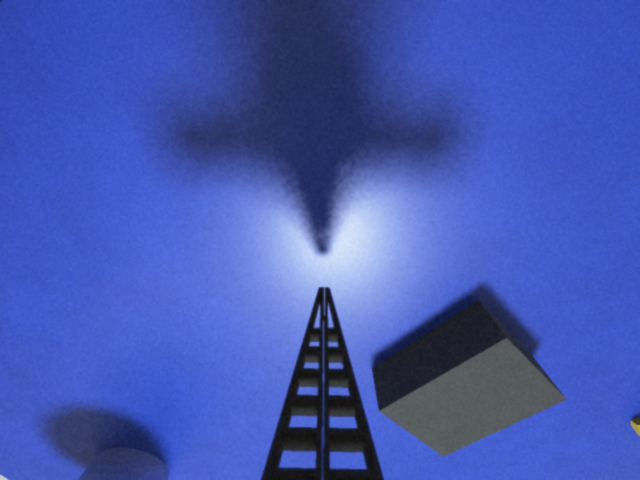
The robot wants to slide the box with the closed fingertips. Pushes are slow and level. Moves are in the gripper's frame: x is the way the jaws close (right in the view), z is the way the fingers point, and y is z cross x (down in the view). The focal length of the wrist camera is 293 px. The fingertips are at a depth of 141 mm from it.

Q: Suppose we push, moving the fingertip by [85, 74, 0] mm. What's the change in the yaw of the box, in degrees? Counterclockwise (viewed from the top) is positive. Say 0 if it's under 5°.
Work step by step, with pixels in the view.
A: The push goes from [324, 291] to [467, 396].
In the view, it goes mostly right.
The center of mass is at [460, 382]. Projected to the push's height, it's at [465, 393].
The push's line passes through the center of mass.
Pushing right, through the center of mass, slides it with almost no turn.
Answer: 0

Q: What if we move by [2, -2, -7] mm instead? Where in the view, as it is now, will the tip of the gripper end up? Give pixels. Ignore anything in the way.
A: [329, 297]
